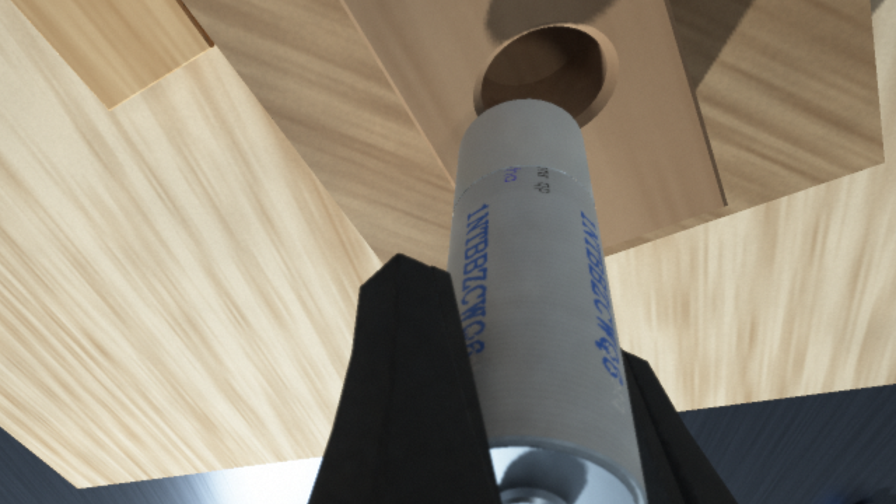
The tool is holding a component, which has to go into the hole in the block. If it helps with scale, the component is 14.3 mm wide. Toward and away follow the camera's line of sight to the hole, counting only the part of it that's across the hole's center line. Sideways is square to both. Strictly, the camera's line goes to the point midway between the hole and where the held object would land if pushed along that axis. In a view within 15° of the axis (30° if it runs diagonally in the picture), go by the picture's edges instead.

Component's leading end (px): [519, 152]
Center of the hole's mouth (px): [544, 87]
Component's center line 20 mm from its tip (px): [522, 248]
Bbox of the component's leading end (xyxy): [458, 97, 583, 200]
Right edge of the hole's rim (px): [608, 62]
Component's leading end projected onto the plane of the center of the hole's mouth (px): [510, 121]

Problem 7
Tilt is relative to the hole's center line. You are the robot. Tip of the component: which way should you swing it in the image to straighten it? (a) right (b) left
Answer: b

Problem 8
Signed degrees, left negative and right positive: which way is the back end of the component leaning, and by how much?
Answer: -5.9°

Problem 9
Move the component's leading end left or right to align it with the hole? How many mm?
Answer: 4.9 mm right

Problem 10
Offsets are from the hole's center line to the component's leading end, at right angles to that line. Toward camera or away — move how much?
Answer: 3.0 mm toward the camera.

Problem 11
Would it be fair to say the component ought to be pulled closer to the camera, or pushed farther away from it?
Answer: pulled

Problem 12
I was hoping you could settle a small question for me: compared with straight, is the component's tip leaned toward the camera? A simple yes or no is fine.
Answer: No

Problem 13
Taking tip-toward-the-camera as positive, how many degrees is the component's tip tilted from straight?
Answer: -9.2 degrees
